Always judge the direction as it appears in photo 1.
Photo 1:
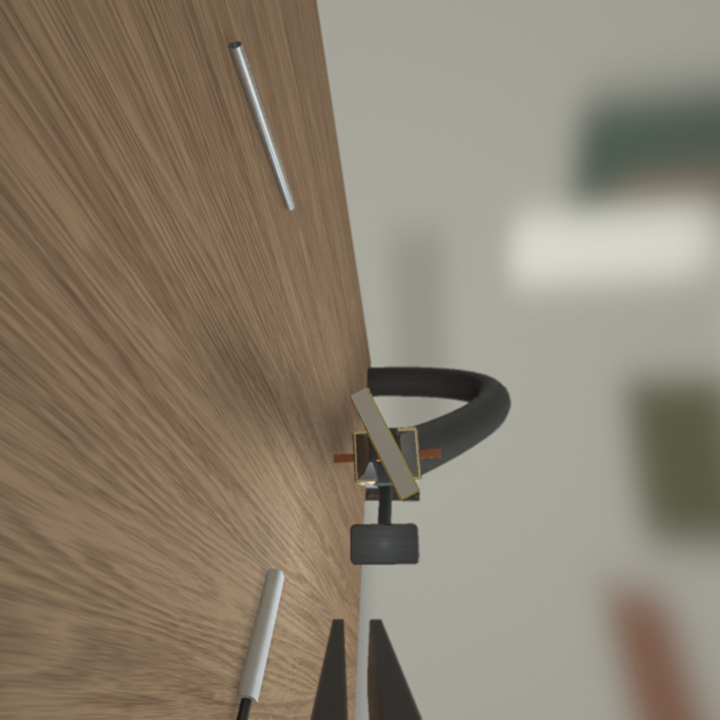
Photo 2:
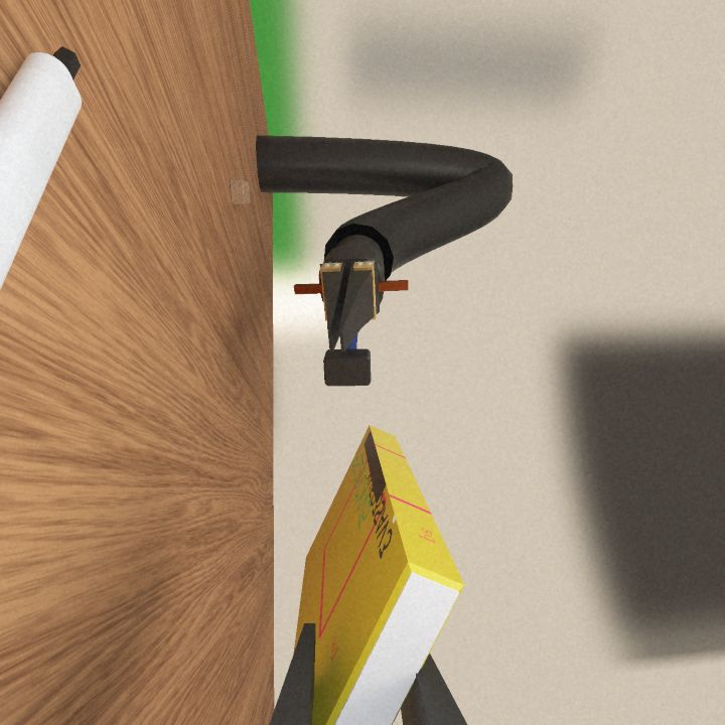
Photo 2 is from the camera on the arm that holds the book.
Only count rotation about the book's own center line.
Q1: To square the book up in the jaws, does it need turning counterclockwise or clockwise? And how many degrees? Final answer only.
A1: clockwise, 23°
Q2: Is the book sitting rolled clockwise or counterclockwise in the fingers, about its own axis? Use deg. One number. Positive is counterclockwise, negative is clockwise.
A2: 23
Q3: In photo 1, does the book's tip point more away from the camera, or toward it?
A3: toward
